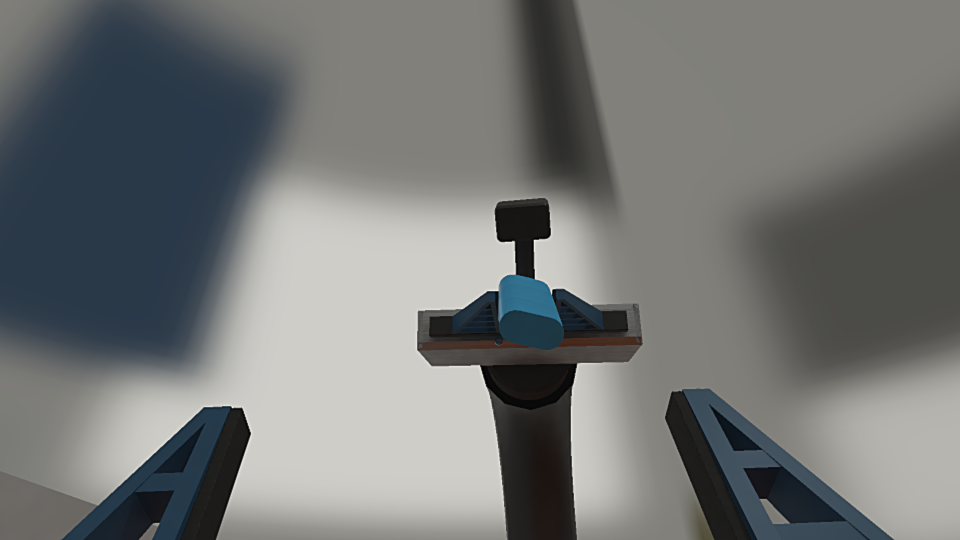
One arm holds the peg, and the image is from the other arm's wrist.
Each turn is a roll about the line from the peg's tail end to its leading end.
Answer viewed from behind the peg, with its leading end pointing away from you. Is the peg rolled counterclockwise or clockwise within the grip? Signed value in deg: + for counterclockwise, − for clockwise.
16

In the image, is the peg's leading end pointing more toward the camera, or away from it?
toward

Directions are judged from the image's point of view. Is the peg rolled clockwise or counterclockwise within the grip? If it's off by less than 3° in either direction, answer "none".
clockwise
